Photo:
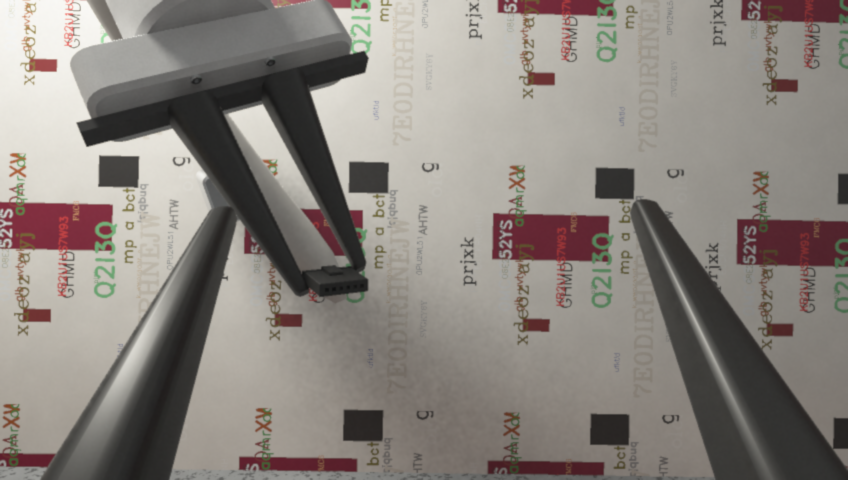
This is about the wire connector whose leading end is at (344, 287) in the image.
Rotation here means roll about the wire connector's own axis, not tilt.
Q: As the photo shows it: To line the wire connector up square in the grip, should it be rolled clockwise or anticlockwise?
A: Anticlockwise
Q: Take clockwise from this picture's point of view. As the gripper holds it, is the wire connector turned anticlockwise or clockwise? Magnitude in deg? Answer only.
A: Clockwise, 16.9°
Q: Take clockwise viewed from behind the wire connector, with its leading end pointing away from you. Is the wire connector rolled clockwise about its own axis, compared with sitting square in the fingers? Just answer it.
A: No
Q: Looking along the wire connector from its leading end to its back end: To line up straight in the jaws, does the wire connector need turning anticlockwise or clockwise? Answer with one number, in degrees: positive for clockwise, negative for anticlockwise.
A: -16.9
